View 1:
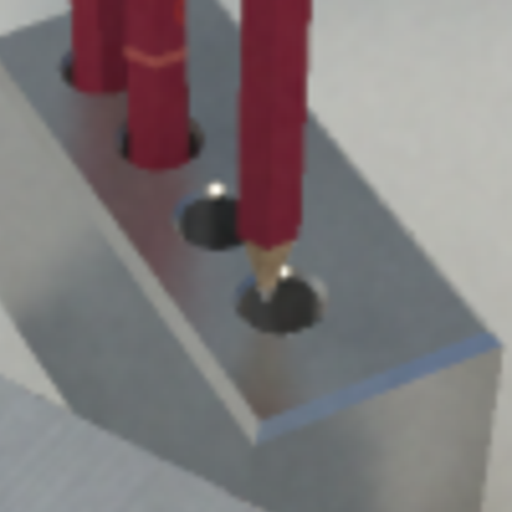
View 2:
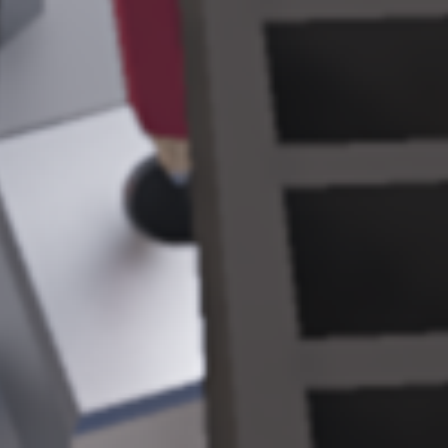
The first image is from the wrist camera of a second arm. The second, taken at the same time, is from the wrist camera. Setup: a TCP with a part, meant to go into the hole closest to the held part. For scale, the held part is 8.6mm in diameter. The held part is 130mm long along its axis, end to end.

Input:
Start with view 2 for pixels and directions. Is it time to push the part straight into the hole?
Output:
Not yet. Swing the part's back end 5° to the right, pivoting on its bottom. Shift the part 1.8 mm nearer to the camera. Then push it straight in.
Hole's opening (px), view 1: [281, 299]
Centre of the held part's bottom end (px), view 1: [266, 300]
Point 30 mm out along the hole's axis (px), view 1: [287, 107]
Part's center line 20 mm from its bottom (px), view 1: [270, 188]
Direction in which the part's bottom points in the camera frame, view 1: [0.04, 0.48, 0.88]
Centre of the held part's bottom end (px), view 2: [180, 180]
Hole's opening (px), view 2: [181, 196]
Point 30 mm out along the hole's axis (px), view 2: [192, 30]
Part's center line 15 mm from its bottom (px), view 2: [170, 100]
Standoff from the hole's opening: 0.2 mm
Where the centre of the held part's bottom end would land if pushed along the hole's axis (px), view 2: [180, 181]
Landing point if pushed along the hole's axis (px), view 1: [266, 301]
